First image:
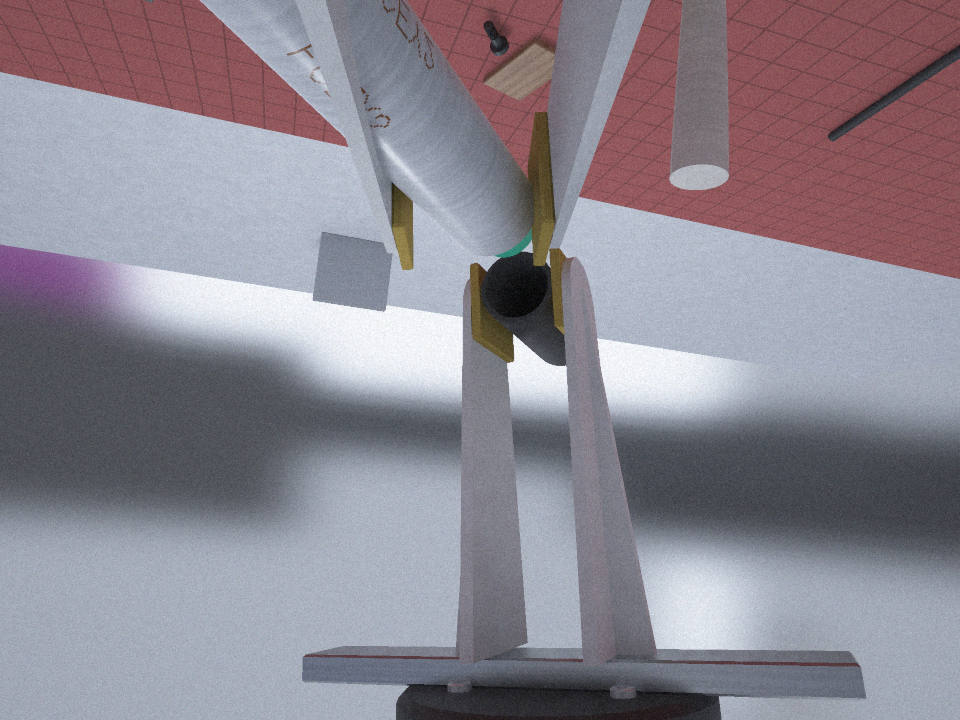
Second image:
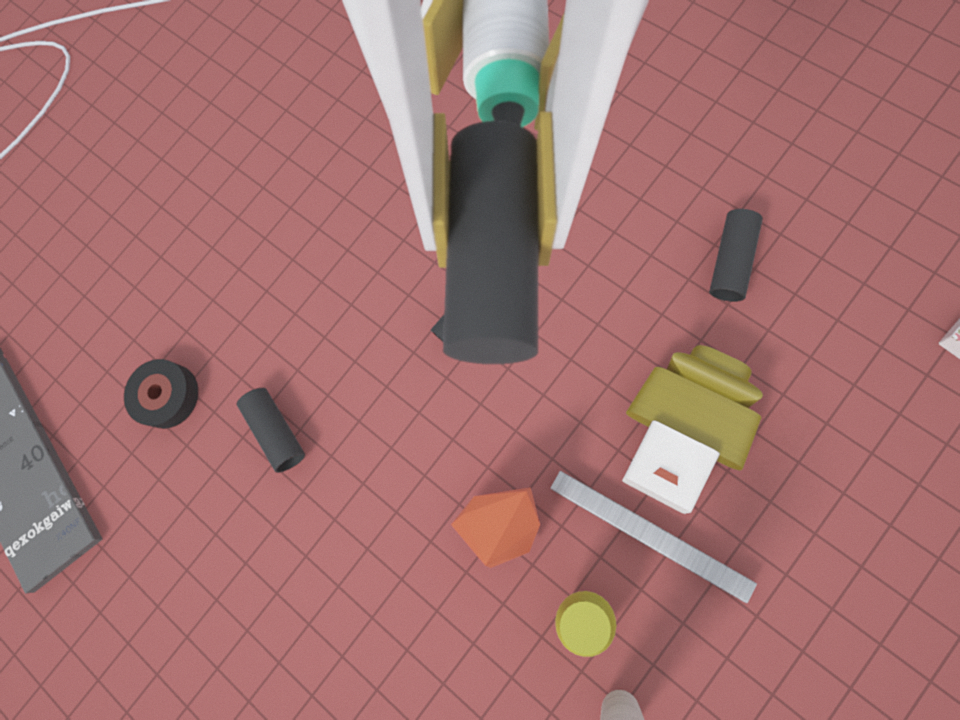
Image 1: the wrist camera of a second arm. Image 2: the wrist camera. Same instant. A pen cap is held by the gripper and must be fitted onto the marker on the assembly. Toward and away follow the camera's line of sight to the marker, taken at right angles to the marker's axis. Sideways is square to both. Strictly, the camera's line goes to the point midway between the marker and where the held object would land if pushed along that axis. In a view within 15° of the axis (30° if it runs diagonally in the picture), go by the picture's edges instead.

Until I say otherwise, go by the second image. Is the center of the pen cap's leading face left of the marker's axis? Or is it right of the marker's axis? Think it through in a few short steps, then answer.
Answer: Leading end at (494, 146), marker at (508, 132)
Gap along the axis ≈ 8.5 mm
Pushed straight on, it lands at (493, 110)
Its miss has a component of 14.4 px left
Scale that way ≈ 4.76 px/mm
Offset = 14.4 / 4.76 = 3.0 mm
So: Left
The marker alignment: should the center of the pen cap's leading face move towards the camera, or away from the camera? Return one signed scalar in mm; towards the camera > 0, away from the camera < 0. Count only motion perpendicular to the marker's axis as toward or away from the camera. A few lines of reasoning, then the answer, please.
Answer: The second image: leading end at (494, 146), marker at (508, 132)
The first image: leading end at (516, 286), marker at (515, 238)
Let g be the gap along the axis, d the offset away from the second image's camera, and s the offset to the right in the second image
s ≈ -3.0 mm
In the second image it looks 2.5 mm out along the axis: 0.83 g + 0.56 d + 0.01 s = 2.5
In the first image it looks 8.5 mm out along the axis: 0.52 g - 0.7 d + 0.49 s = 8.5
Solving: g = 8.4 mm, d = -8.0 mm
So: -8.0
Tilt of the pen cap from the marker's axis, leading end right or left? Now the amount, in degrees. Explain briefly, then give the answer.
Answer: Leading end at (494, 146)
30 mm back along its center line: (491, 285)
If it were straight, that would be at (497, 284)
The difference has a component of 5.4 px left
At about 5.28 px/mm, that's 5.4 / 5.28 = 1.0 mm
Its back end leans asin(1.0 / 30) = 2° that way, so its leading end points right
So: 2 deg right
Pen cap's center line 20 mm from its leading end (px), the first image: (540, 312)
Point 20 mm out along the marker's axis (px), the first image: (542, 270)
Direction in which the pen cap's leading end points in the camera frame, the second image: [0.02, -0.96, 0.27]
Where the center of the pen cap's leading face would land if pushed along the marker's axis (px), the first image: (503, 273)
